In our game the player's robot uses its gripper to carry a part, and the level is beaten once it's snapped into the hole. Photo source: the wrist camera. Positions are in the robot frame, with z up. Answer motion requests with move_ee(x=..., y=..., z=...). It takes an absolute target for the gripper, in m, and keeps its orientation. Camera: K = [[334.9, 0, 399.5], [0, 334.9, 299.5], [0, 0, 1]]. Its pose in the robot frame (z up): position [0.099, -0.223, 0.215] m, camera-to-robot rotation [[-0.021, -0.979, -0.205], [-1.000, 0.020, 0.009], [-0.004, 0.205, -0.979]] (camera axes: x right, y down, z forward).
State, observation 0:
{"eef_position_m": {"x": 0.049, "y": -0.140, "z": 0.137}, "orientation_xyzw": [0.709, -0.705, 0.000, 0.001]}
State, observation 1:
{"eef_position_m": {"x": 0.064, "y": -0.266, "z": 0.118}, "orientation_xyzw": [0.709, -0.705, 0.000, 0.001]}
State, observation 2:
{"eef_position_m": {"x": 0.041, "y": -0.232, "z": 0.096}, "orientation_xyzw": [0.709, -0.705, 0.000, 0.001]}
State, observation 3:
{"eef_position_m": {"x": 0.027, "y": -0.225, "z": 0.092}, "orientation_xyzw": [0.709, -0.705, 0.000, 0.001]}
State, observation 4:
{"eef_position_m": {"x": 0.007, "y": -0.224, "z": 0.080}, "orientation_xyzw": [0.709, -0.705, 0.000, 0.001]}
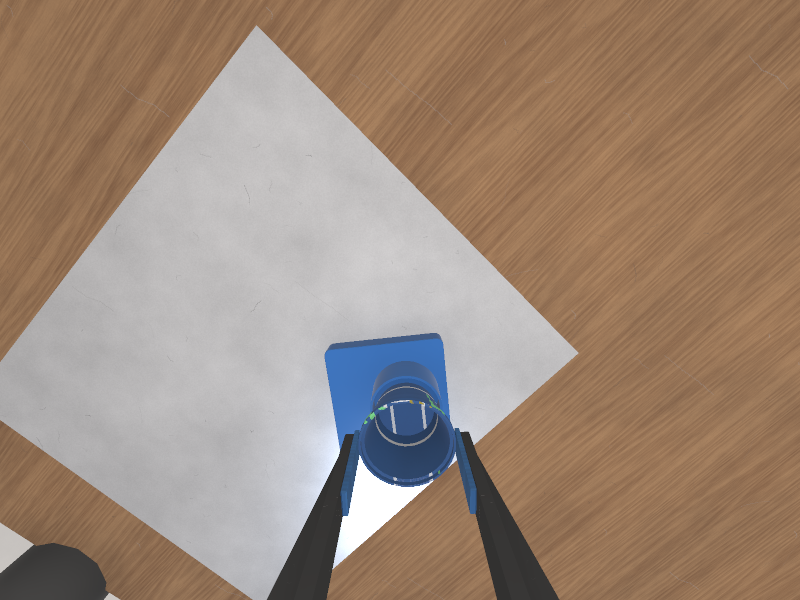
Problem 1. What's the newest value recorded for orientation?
[0.709, -0.705, 0.000, 0.001]
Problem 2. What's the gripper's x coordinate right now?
0.007
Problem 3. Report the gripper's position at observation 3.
{"x": 0.027, "y": -0.225, "z": 0.092}
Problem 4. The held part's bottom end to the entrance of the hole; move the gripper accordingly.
move_ee(x=0.007, y=-0.224, z=0.080)
